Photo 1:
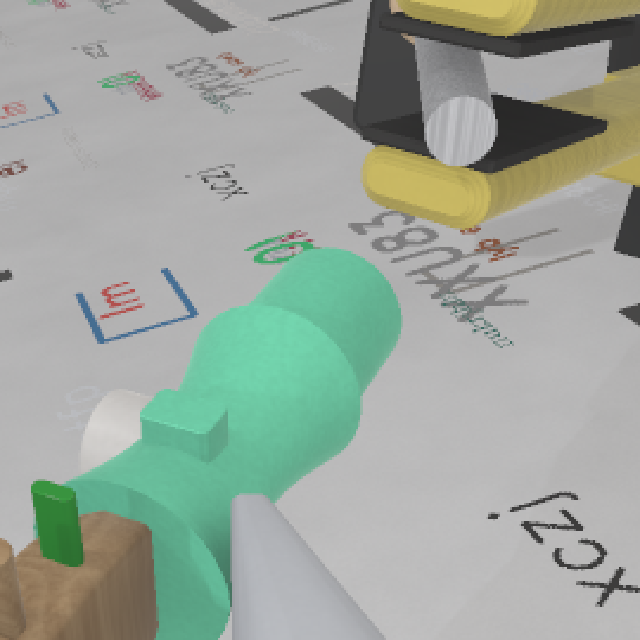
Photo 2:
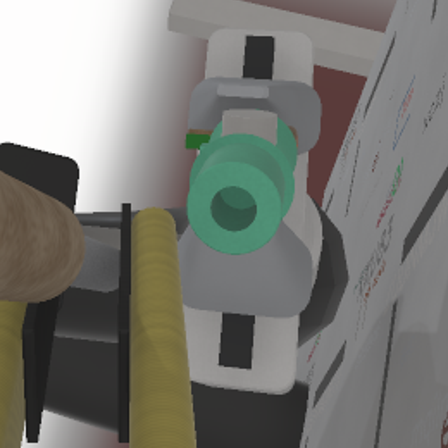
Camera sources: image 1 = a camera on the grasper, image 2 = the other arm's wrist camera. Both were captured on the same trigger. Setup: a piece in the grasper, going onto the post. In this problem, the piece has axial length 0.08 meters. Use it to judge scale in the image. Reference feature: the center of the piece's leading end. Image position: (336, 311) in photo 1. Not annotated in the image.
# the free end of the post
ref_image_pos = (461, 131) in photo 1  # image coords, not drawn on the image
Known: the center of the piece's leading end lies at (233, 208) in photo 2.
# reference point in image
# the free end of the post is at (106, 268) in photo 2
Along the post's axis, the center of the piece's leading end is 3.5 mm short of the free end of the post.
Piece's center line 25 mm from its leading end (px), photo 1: (253, 415)
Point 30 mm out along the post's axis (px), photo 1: (483, 258)
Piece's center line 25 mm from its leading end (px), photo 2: (243, 179)
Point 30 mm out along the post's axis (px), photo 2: (134, 276)
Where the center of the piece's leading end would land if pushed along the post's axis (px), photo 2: (232, 206)
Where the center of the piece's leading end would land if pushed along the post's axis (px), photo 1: (336, 297)
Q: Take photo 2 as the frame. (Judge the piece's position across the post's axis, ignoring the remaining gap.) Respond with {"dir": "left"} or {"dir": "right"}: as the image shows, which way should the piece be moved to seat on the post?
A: {"dir": "left"}
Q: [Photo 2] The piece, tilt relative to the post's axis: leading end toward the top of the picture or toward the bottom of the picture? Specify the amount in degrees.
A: 21.2 deg down
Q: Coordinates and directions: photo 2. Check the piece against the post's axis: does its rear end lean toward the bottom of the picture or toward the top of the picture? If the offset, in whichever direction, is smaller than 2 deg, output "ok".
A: Up
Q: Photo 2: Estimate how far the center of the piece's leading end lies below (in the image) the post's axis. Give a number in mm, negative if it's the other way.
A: -10.8
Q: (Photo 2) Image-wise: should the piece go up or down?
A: Down
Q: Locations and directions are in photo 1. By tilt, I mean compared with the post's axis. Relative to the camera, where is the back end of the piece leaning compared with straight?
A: Toward the camera
